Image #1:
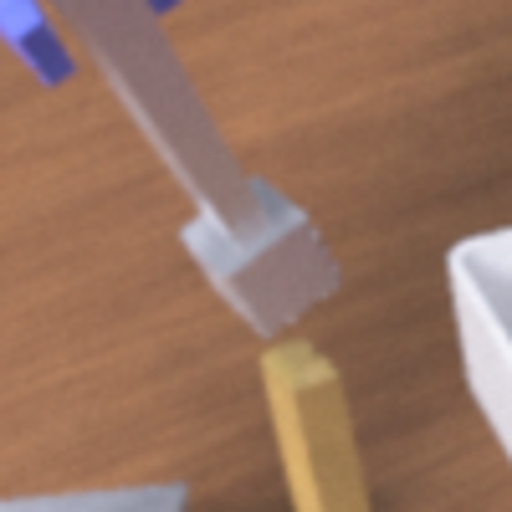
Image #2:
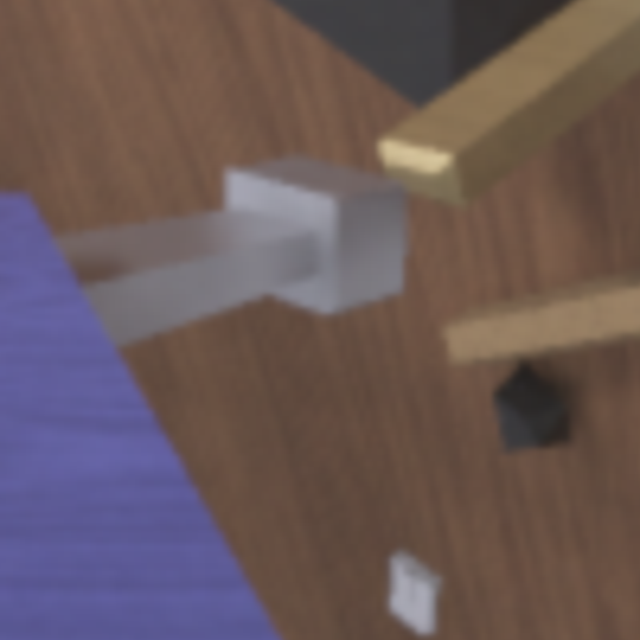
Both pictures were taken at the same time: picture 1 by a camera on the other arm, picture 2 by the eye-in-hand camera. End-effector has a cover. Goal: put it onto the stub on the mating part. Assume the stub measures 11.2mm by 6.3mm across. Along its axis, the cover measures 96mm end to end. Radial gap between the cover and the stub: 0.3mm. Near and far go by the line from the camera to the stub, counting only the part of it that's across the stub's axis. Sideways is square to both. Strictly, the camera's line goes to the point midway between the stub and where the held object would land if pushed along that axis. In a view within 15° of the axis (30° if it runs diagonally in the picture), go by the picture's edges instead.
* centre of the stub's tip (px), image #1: (296, 355)
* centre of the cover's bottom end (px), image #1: (281, 286)
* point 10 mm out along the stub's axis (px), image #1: (281, 283)
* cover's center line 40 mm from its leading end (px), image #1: (115, 29)
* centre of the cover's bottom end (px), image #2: (350, 222)
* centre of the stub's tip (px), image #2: (411, 180)
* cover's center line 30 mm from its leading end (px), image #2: (119, 279)
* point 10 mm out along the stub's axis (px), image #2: (349, 224)
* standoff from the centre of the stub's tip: 0.010 m
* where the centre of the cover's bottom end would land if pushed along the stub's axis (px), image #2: (410, 179)
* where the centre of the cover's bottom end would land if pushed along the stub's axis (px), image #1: (296, 355)
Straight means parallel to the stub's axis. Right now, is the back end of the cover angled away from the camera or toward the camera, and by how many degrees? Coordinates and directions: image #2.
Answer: Toward the camera, 11 degrees
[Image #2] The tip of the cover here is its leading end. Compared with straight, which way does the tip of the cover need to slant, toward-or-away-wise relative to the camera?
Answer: Toward the camera
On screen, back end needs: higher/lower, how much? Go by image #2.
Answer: Lower, 15°
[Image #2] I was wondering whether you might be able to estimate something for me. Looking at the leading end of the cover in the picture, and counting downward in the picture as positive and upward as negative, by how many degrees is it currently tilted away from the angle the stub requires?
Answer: +15°
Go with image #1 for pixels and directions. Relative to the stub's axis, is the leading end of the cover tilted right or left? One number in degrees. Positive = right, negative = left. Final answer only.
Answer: 18
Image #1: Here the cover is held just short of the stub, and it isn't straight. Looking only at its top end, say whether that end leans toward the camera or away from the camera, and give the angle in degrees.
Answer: Toward the camera, 5°
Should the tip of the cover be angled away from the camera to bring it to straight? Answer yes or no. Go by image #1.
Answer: no
